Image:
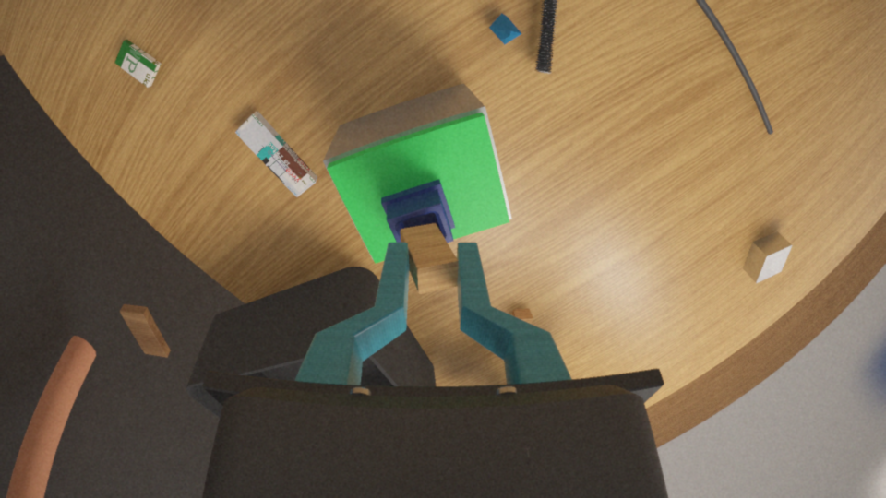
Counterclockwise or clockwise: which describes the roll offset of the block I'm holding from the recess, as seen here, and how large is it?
Clockwise, 17°.

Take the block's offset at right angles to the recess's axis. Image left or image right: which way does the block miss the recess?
Image left

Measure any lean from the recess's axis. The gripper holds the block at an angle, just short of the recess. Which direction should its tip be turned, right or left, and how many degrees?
Right, 12 degrees

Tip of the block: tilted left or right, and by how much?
Left by 12°
